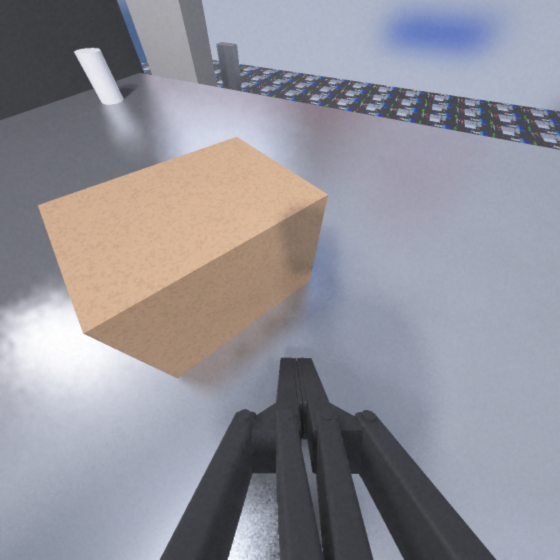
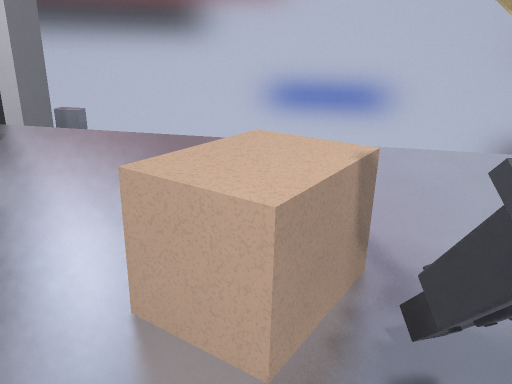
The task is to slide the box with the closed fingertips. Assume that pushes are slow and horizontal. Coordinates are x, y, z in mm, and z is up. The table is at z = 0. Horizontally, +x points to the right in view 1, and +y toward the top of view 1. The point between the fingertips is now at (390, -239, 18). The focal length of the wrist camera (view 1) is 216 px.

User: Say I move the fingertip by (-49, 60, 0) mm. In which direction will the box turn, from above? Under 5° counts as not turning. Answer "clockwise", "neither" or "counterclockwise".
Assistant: neither
